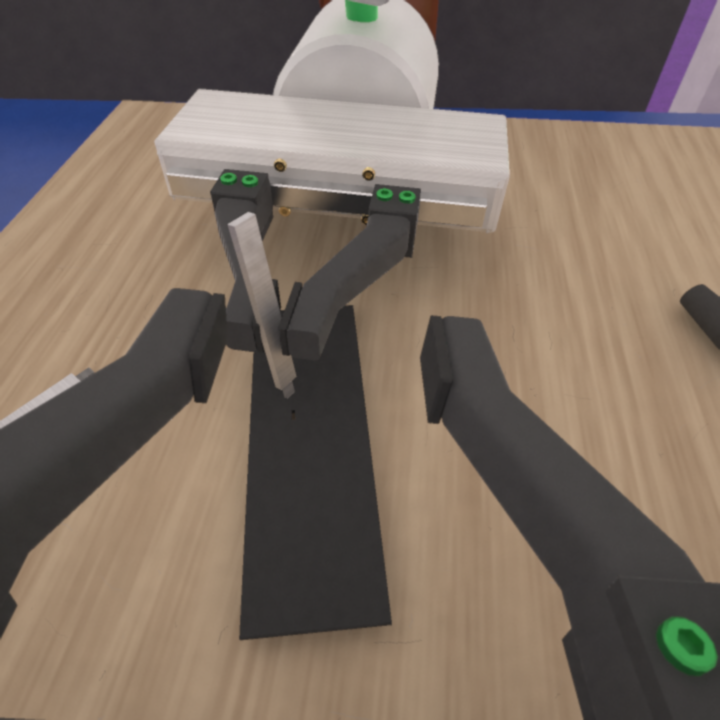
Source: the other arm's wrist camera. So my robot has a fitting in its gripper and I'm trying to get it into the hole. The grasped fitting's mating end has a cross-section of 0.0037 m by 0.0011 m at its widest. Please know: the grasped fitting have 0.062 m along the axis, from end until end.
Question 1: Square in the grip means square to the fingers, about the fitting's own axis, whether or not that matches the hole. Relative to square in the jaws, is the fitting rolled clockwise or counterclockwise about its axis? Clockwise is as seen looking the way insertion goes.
Clockwise

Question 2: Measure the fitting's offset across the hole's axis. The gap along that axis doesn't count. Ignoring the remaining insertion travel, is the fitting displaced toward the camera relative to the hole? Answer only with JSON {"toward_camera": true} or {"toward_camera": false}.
{"toward_camera": false}

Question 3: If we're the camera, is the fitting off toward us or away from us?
away from us

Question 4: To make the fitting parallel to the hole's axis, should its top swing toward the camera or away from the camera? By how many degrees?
9 deg toward

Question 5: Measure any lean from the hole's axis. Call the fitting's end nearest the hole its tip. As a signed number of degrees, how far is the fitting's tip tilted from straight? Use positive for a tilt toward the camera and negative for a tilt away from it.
+9°

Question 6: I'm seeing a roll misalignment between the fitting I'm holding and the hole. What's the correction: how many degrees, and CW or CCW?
42° CCW

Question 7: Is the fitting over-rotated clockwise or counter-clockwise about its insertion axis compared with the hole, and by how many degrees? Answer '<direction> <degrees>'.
clockwise 42

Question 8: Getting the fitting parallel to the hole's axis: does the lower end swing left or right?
Left

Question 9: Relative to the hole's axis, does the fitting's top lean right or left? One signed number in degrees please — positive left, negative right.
3

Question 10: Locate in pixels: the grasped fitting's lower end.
(289, 394)

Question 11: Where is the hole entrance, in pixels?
(293, 414)

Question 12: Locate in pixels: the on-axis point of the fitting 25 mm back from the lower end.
(273, 335)

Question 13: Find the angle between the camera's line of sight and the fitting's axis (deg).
46

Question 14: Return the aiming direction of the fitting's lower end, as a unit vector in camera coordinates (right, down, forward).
[0.11, 0.74, 0.67]

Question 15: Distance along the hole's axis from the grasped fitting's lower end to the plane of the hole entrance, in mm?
9.9 mm

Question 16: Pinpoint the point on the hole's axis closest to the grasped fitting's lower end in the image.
(289, 398)

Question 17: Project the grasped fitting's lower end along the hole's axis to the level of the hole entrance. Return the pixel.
(293, 411)
